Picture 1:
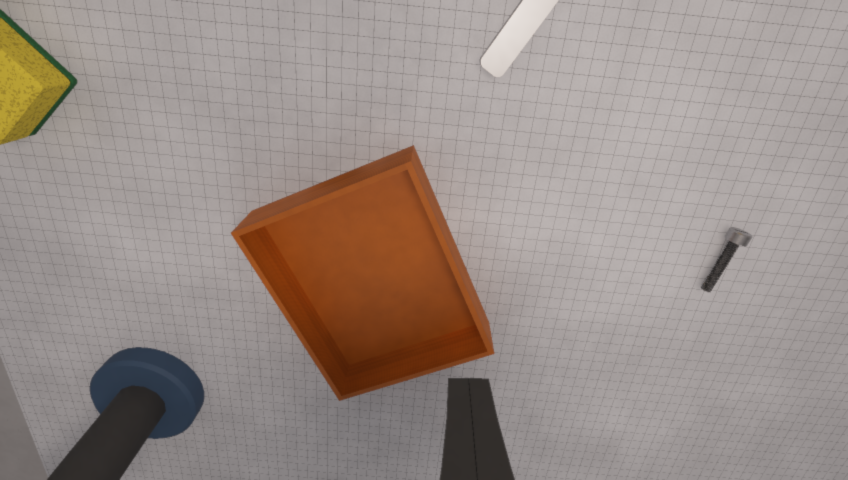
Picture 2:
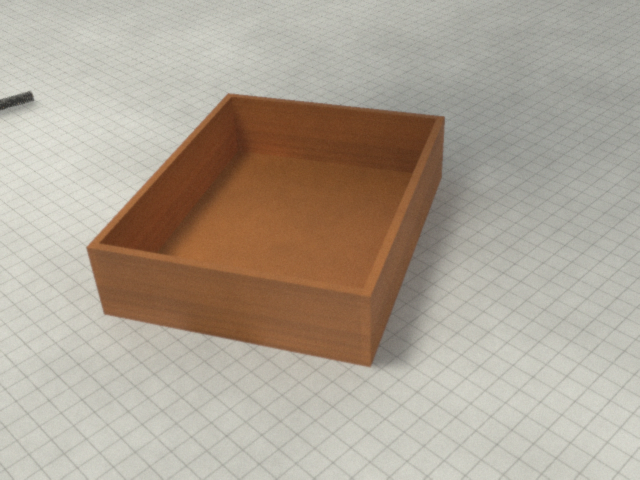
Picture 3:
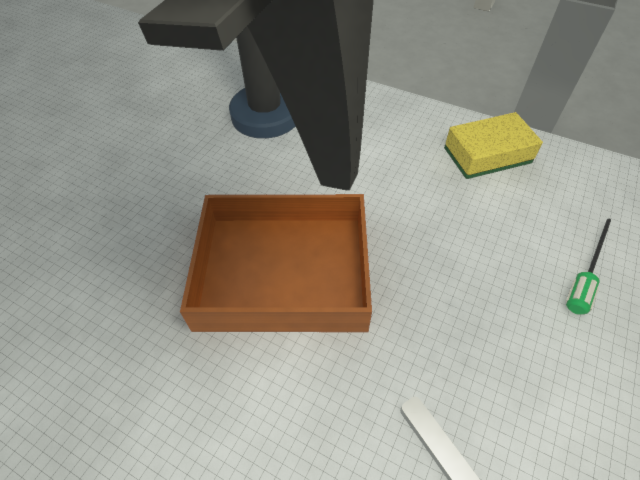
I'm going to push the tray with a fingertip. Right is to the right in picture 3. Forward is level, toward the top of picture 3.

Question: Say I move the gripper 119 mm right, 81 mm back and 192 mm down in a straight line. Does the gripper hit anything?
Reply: No.
